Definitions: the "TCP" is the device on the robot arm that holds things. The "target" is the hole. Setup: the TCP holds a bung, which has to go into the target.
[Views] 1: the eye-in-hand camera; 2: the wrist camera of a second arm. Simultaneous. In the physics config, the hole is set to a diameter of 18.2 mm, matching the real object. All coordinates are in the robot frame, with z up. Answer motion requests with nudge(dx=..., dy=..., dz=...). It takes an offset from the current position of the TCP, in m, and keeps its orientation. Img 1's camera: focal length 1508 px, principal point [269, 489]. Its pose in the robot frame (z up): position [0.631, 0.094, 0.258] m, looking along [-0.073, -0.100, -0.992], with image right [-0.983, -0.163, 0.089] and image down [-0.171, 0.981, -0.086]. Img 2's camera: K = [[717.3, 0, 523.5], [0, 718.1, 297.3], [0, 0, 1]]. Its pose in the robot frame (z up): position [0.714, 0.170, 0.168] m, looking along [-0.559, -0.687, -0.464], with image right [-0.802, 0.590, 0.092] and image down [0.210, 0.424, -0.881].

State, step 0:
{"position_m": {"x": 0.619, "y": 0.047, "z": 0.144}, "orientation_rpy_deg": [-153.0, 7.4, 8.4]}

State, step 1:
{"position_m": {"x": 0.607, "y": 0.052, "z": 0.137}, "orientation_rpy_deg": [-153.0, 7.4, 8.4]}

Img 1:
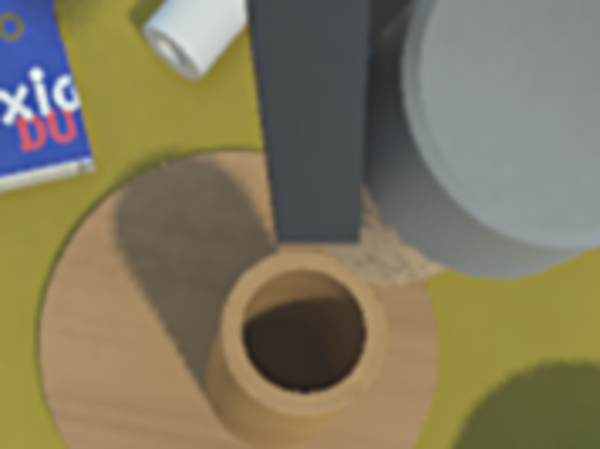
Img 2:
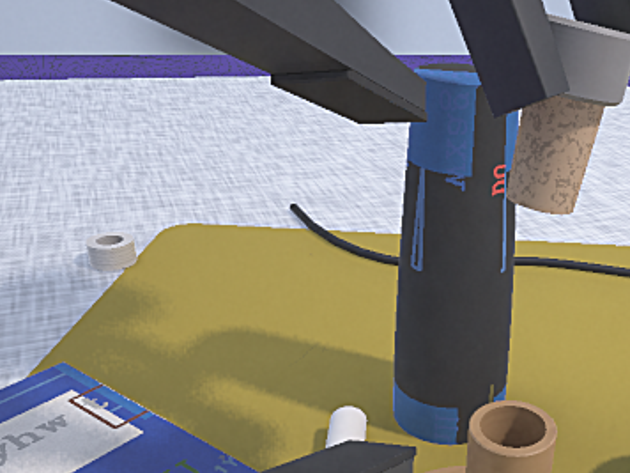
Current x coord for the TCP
0.607 m
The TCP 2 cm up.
nudge(dx=0.000, dy=0.000, dz=0.020)
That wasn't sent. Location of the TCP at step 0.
{"x": 0.619, "y": 0.047, "z": 0.144}
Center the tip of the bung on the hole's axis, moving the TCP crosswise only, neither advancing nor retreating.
nudge(dx=0.001, dy=0.001, dz=0.000)
